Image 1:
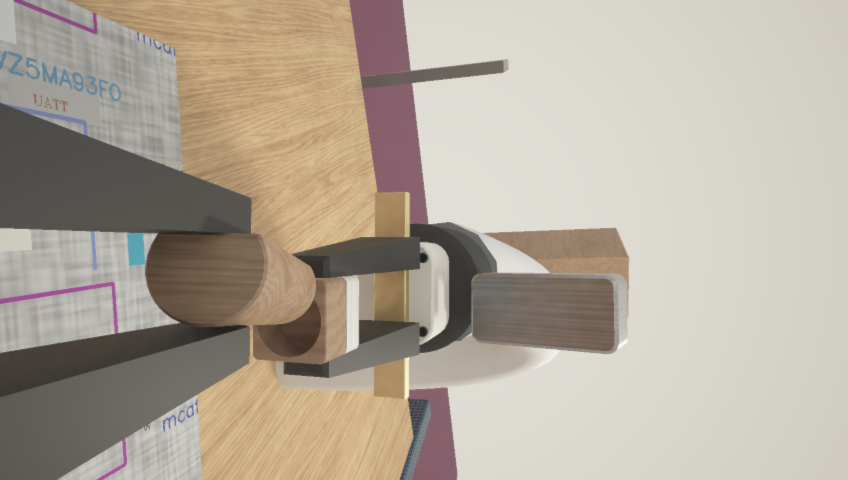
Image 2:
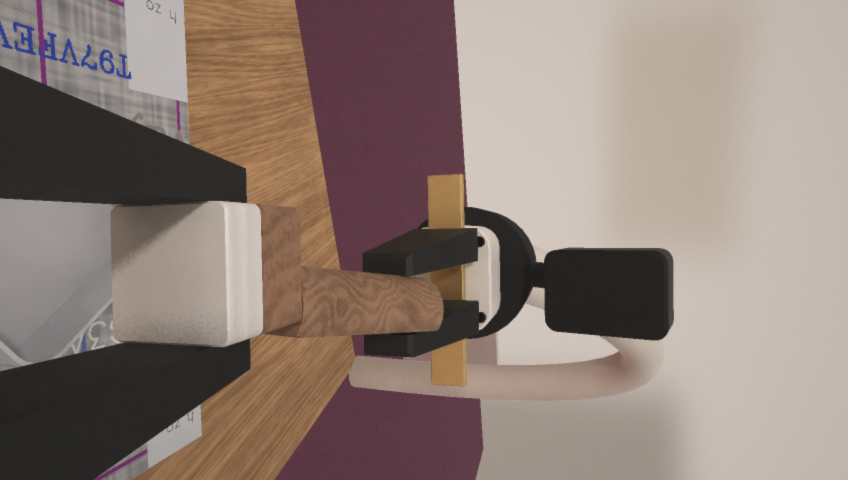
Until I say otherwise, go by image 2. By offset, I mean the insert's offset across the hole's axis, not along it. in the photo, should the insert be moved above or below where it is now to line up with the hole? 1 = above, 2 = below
1
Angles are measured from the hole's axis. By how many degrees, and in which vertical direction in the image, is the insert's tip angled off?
11° up
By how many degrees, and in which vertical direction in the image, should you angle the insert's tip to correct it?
11° down
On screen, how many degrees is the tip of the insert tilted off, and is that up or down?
11°, up
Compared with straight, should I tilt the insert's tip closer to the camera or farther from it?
Closer to the camera.
